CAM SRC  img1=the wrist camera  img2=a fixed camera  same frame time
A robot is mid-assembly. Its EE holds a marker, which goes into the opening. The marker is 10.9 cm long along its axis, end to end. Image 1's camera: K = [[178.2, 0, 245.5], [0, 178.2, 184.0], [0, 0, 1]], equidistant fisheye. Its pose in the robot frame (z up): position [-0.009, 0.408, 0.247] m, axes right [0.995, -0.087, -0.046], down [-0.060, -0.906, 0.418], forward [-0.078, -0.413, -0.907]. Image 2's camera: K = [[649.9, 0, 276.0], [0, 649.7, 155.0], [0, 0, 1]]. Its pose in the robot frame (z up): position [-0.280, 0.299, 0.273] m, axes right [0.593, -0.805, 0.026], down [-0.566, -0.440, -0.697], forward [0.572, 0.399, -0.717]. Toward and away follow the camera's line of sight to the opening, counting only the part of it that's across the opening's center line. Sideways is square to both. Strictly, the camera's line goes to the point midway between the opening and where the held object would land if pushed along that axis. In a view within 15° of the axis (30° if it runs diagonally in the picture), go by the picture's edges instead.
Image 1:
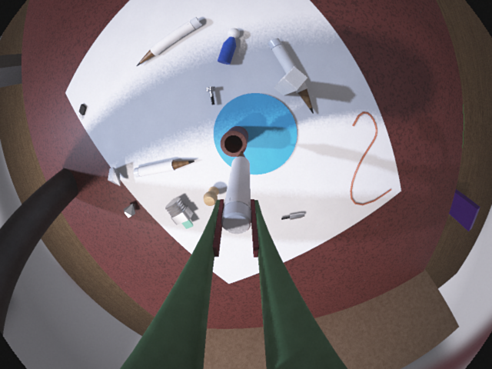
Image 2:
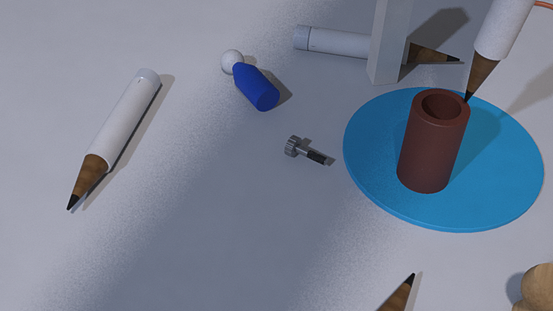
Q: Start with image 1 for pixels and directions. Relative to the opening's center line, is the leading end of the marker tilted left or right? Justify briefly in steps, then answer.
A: Leading end at (241, 151)
50 mm back along its center line: (240, 173)
If it were straight, that would be at (237, 167)
The difference has a component of 2.3 px right
At about 1.25 px/mm, that's 2.3 / 1.25 = 1.8 mm
Its rear end leans asin(1.8 / 50) = 2° that way, so its leading end points left
Answer: Left
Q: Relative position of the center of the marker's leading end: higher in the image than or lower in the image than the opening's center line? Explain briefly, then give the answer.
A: Leading end at (241, 151), opening at (233, 144)
Gap along the axis ≈ 2.1 mm
Pushed straight in, it lands at (242, 151)
Its miss has a component of 7.0 px toward the bottom of the picture
Scale that way ≈ 0.91 px/mm
Offset = 7.0 / 0.91 = 7.7 mm
Answer: Lower
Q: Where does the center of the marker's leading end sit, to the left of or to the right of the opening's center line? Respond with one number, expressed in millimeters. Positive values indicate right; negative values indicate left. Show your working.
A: Leading end at (241, 151), opening at (233, 144)
Gap along the axis ≈ 2.1 mm
Pushed straight in, it lands at (242, 151)
Its miss has a component of 8.6 px right
Scale that way ≈ 0.94 px/mm
Offset = 8.6 / 0.94 = 9.1 mm
Answer: 9.1
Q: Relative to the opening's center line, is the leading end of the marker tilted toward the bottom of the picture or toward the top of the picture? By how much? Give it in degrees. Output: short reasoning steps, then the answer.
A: Leading end at (241, 151)
50 mm back along its center line: (240, 173)
If it were straight, that would be at (237, 167)
The difference has a component of 6.5 px toward the bottom of the picture
At about 1.17 px/mm, that's 6.5 / 1.17 = 5.6 mm
Its rear end leans asin(5.6 / 50) = 6° that way, so its leading end points toward the top of the picture
Answer: Up, 6 deg
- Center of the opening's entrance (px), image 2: (441, 106)
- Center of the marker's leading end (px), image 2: (465, 101)
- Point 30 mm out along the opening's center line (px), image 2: (454, 57)
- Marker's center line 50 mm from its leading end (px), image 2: (505, 18)
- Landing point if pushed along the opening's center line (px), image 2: (464, 104)
